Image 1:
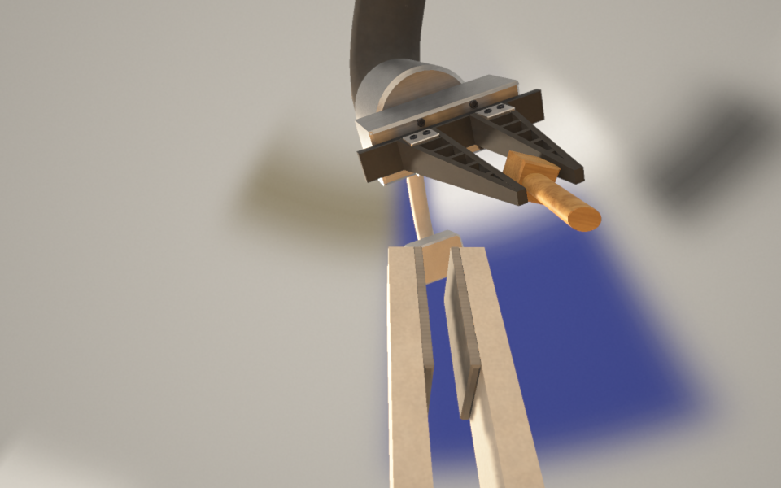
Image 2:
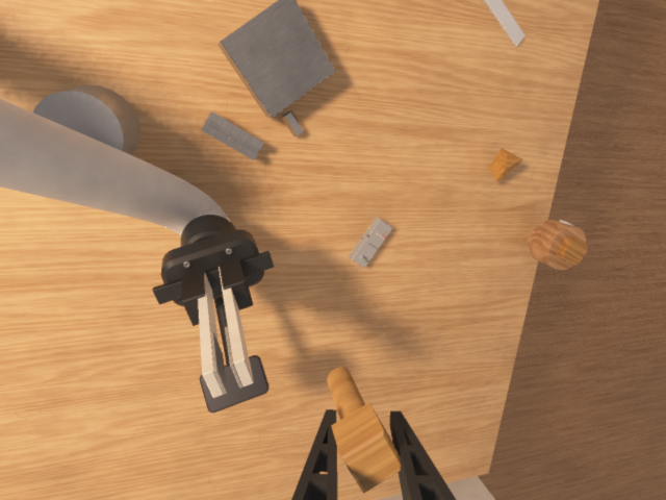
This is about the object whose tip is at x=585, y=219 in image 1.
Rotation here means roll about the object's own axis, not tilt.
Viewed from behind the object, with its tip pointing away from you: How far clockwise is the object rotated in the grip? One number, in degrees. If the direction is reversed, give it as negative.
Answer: -30

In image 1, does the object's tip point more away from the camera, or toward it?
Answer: toward

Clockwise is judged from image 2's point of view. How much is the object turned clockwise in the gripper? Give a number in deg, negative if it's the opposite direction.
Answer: -30
